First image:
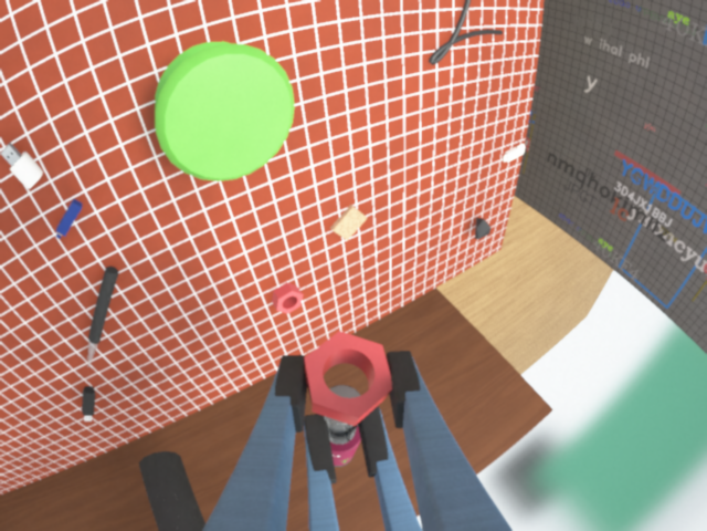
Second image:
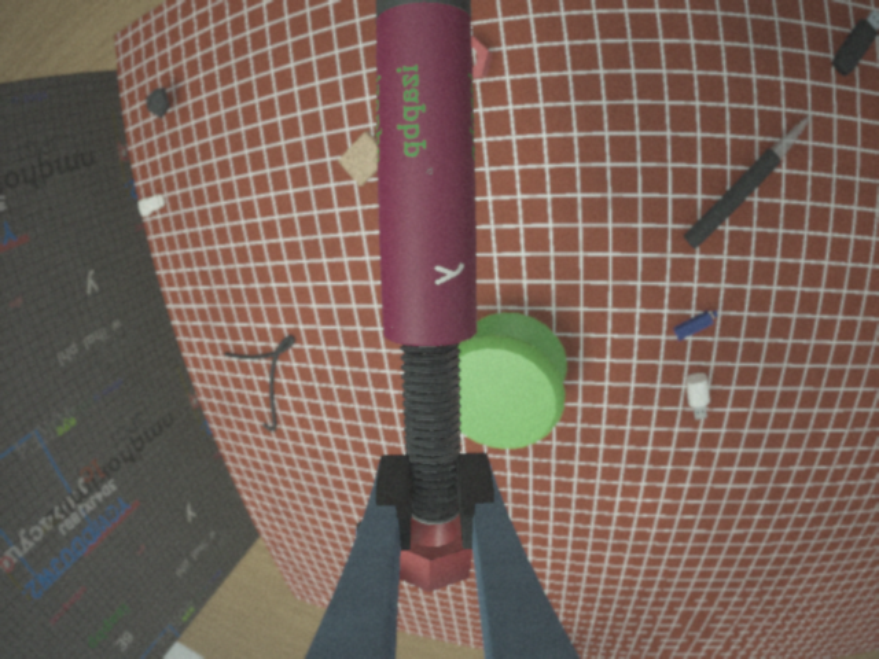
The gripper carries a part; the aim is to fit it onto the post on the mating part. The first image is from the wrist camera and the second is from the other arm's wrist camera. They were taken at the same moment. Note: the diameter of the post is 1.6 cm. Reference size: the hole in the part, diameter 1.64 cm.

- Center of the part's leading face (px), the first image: (345, 385)
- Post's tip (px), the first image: (342, 404)
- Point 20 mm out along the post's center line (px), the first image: (343, 388)
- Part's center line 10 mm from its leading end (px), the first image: (347, 376)
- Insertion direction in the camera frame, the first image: [-0.05, 0.58, 0.82]
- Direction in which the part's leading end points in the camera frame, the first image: [-0.11, 0.57, 0.81]
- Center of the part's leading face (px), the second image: (431, 530)
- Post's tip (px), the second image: (435, 510)
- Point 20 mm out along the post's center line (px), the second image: (436, 559)
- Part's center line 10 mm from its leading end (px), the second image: (430, 554)
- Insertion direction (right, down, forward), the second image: [-0.02, -0.97, -0.24]
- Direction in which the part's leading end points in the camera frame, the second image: [0.03, -0.97, -0.22]
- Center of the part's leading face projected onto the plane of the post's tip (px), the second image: (430, 503)
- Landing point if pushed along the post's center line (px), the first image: (344, 393)
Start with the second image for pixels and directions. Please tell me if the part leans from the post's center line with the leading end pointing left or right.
Right
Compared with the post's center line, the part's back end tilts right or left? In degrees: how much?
3° left
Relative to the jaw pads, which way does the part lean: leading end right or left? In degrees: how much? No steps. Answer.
6° right
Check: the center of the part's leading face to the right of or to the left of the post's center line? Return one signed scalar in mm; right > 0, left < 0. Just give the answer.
-1.4
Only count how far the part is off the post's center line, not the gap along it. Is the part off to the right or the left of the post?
It's off to the left.
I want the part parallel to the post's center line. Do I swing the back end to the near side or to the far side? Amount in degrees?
1° to the far side
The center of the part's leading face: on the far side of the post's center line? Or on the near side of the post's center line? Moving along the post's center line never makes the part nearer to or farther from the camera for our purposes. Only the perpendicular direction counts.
Far side
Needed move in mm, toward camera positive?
3.8 mm
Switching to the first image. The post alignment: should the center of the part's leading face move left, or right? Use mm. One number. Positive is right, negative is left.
-0.3
